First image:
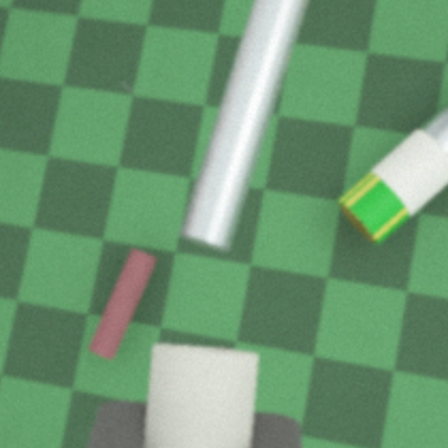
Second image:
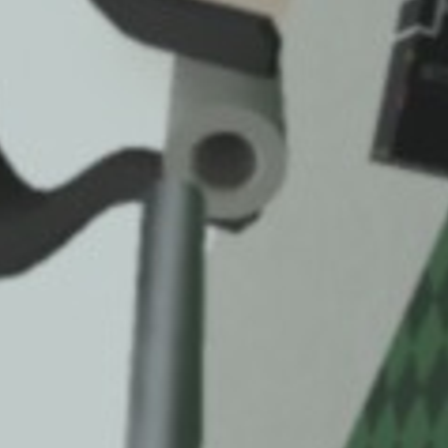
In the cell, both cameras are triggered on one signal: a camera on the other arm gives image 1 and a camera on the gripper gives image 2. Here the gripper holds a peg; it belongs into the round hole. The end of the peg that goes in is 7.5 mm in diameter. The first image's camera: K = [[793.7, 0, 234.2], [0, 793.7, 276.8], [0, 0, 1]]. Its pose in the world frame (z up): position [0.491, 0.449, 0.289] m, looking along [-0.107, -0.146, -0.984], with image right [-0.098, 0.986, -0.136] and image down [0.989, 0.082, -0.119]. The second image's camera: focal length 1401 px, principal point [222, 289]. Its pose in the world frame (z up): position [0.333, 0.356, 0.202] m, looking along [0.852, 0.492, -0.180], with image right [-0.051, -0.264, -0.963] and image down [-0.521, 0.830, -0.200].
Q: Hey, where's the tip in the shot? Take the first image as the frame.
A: [203, 242]
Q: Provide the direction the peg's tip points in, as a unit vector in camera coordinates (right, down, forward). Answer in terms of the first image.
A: [-0.30, 0.95, -0.08]
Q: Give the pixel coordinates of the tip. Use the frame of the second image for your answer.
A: [174, 203]
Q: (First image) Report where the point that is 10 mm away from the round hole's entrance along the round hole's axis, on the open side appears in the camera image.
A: [212, 282]
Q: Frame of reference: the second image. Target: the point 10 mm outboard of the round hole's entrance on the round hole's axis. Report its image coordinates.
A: [224, 199]
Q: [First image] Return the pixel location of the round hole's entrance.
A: [205, 349]
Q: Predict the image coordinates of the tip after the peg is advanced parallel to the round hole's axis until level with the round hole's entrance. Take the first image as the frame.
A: [193, 350]
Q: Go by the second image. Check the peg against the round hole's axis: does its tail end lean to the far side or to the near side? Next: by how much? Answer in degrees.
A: 13° to the far side
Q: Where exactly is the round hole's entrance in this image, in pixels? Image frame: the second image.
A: [225, 163]
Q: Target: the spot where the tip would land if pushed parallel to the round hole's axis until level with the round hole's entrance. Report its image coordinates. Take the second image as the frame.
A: [179, 146]
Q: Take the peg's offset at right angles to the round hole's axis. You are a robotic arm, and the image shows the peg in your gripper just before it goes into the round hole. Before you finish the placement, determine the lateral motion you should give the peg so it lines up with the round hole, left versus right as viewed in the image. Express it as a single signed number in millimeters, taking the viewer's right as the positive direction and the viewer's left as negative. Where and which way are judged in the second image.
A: +5.8 mm
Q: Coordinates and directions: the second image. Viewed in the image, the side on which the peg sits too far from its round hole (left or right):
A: Left
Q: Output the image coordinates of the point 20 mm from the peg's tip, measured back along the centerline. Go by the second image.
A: [168, 325]
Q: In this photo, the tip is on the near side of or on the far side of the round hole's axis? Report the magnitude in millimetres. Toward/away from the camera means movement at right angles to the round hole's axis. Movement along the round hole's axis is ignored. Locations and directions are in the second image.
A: 1.9 mm to the near side
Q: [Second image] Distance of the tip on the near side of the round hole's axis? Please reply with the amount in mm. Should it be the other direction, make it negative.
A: 1.9
